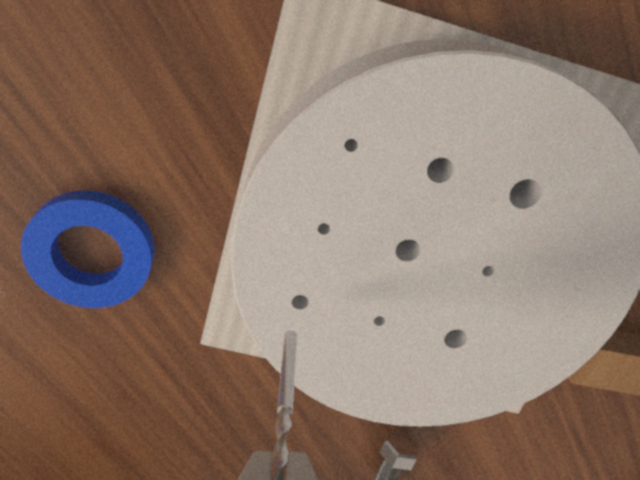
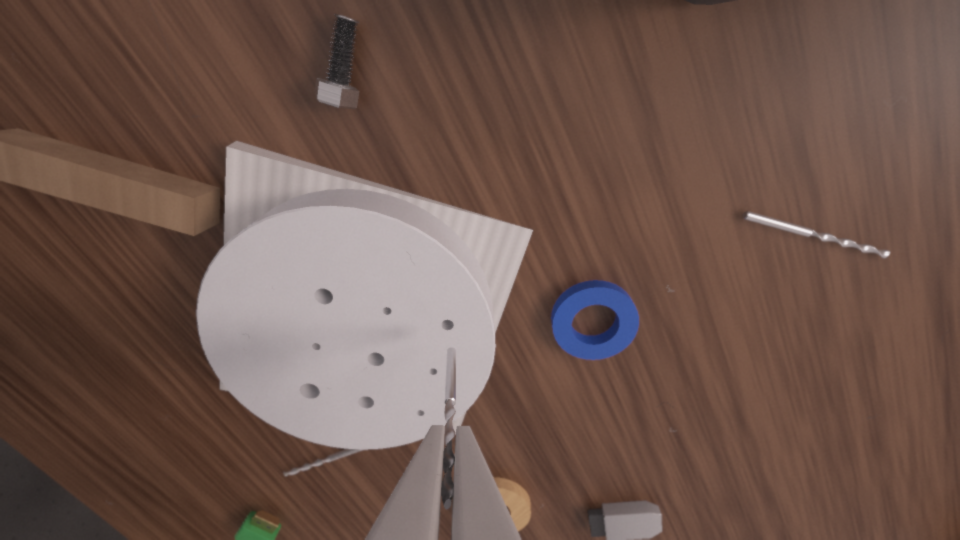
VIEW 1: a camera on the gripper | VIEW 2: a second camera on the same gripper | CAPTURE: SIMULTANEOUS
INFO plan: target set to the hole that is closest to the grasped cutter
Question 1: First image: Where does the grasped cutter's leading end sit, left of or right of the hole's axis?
Left

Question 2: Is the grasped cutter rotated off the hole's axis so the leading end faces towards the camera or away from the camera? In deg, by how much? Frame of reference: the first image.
2° towards

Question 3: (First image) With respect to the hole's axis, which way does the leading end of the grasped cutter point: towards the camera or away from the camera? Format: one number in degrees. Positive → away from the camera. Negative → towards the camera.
-2
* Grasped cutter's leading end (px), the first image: (290, 334)
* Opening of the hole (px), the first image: (300, 302)
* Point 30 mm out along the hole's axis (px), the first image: (298, 376)
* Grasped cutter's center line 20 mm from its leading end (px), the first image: (286, 393)
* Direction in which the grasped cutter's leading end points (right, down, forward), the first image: [0.00, -0.48, 0.88]
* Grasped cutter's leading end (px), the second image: (451, 350)
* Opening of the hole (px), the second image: (447, 325)
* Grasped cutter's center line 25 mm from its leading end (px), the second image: (450, 402)
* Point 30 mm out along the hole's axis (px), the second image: (442, 380)
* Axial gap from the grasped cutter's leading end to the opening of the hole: 15 mm
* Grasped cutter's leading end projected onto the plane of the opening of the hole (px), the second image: (453, 325)
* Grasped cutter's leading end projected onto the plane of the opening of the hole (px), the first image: (292, 301)
